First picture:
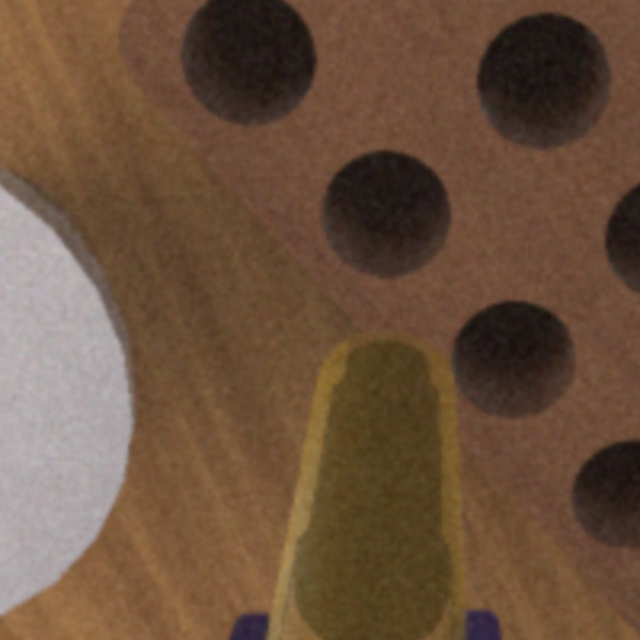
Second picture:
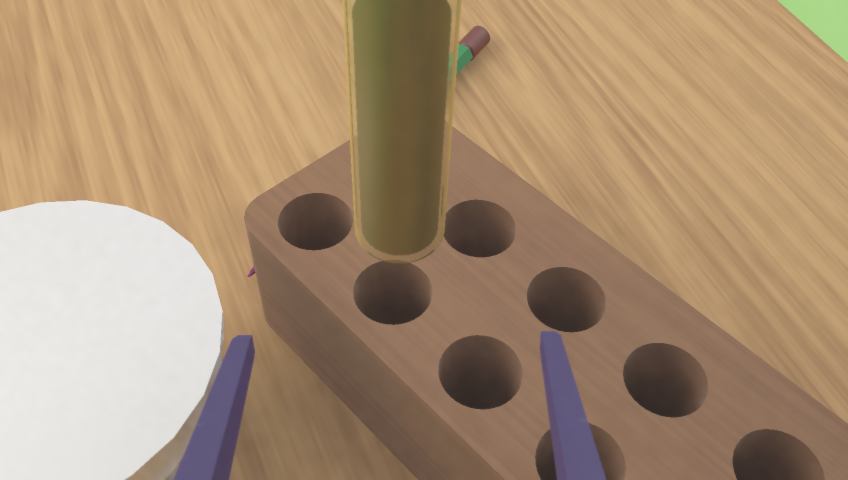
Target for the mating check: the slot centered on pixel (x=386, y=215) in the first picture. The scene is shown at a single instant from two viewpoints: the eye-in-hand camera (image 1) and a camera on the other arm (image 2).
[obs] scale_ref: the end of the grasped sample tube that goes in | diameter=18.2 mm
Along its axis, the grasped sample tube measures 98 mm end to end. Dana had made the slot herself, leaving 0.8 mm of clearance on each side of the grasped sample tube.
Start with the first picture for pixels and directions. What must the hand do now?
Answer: Shift the grasped sample tube 2.3 mm left and 13.2 mm closer to the camera. Then slide it straight in.
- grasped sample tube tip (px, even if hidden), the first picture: [386, 391]
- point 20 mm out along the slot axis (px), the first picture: [382, 251]
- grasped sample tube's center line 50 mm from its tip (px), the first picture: [372, 568]
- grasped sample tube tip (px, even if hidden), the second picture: [399, 230]
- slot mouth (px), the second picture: [392, 291]
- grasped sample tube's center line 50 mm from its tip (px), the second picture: [401, 32]
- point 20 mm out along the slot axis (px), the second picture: [392, 241]
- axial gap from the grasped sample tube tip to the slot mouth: 40.4 mm
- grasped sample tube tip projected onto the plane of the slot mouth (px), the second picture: [398, 336]
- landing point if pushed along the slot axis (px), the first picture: [393, 299]
